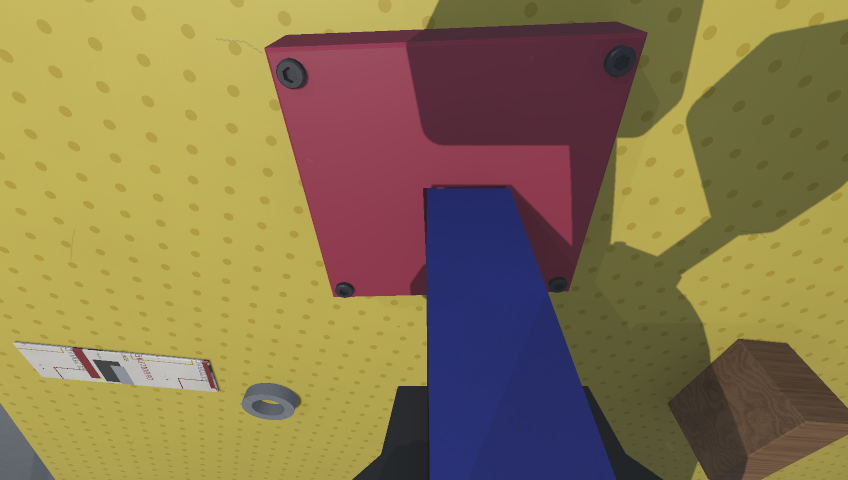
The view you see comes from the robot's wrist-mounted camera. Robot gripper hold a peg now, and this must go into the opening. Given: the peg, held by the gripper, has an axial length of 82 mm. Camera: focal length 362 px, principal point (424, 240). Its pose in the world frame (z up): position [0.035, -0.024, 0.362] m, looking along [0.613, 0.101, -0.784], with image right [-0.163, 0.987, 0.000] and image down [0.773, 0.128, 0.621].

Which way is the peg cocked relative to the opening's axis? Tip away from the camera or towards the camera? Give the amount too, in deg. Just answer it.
0°

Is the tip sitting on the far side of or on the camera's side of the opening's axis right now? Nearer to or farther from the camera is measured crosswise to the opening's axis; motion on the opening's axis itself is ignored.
camera's side

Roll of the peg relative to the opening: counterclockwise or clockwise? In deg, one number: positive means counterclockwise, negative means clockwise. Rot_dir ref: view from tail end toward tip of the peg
-2

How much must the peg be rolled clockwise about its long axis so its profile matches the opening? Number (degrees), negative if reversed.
-2

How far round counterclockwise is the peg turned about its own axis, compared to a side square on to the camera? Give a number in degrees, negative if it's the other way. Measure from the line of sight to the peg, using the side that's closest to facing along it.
-10

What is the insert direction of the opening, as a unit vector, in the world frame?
[0.00, 0.00, -1.00]

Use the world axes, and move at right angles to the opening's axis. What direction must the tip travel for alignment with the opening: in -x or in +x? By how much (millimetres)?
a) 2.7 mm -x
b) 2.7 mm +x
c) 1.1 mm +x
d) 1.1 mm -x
b

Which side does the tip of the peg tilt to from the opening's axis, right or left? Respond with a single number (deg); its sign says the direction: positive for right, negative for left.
0

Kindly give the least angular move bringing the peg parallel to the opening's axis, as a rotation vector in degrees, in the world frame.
[0, 0, 0]
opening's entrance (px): (462, 238)
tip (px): (463, 241)
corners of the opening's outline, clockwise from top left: (422, 187), (506, 185), (494, 280), (426, 282)
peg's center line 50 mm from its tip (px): (484, 392)
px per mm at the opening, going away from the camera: 2.4
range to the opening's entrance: 12.0 cm
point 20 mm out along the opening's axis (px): (468, 282)
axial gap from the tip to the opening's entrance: 4.8 mm
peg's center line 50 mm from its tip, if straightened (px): (484, 392)
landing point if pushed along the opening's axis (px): (462, 232)
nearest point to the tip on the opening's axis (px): (463, 248)
